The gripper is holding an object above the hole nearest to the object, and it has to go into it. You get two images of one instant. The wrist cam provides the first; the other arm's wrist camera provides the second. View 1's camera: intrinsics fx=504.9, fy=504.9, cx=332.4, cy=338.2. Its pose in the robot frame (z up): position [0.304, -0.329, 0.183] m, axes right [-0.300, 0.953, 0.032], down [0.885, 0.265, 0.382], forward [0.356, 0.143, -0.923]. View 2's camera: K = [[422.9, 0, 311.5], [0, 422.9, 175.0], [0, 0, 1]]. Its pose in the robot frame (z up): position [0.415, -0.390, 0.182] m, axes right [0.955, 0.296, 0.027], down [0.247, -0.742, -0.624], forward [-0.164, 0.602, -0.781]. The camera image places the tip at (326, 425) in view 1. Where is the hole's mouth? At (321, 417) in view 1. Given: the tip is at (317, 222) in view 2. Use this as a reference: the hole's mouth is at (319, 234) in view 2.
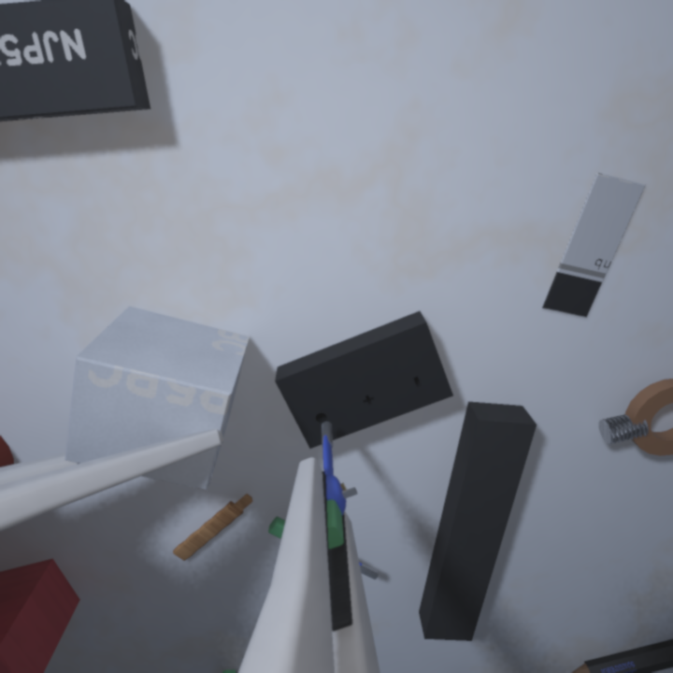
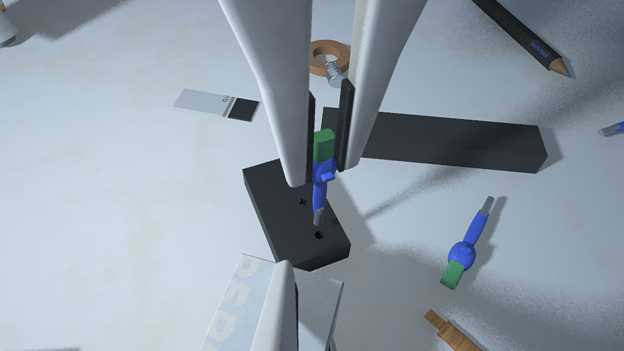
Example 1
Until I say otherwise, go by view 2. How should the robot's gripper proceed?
Move the object 1.1 mm right and 1.7 mm to the near side. Then slide it straight in.
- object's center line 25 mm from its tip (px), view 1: (328, 471)
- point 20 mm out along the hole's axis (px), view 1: (322, 450)
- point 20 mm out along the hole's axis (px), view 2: (321, 208)
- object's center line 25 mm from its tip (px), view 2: (320, 186)
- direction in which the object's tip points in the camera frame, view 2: [-0.03, 0.62, 0.78]
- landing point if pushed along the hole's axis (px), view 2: (317, 231)
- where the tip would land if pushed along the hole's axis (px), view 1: (326, 415)
